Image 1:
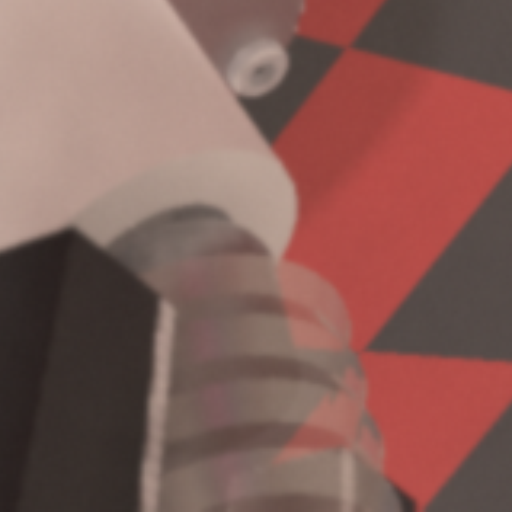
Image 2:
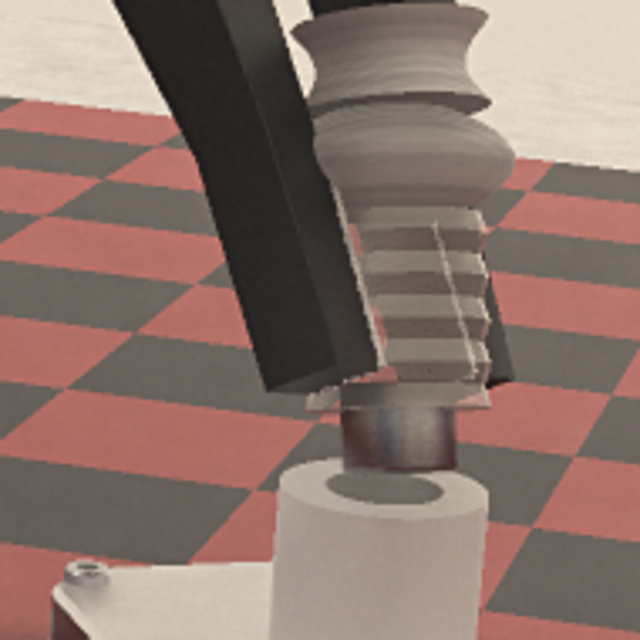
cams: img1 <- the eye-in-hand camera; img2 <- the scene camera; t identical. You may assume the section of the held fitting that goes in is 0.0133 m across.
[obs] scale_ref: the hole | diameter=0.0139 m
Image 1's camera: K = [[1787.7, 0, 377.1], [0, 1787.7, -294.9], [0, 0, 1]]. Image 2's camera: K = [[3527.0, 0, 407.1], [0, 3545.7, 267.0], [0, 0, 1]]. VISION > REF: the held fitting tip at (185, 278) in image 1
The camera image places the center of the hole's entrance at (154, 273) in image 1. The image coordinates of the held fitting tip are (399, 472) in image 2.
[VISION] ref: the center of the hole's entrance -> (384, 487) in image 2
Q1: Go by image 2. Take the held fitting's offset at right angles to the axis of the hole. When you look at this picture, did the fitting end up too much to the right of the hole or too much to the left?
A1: right

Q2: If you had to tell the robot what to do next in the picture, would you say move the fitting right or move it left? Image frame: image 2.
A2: I'd say move it left.

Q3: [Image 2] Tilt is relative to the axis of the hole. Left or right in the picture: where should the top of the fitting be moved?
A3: Right

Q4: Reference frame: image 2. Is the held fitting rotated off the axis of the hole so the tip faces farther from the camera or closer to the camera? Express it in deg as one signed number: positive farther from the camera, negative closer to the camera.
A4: -18

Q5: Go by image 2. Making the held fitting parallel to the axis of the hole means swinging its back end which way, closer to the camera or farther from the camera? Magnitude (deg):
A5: 18° closer
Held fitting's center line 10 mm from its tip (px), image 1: (206, 393)
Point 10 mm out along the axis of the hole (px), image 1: (216, 377)
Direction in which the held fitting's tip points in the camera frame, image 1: [-0.23, -0.54, 0.81]
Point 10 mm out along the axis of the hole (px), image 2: (391, 404)
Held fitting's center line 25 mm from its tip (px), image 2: (394, 256)
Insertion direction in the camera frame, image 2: [-0.08, 0.97, 0.22]
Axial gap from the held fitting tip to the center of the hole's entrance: 2 mm
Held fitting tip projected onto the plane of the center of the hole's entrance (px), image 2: (398, 490)
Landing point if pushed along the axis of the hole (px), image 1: (172, 256)
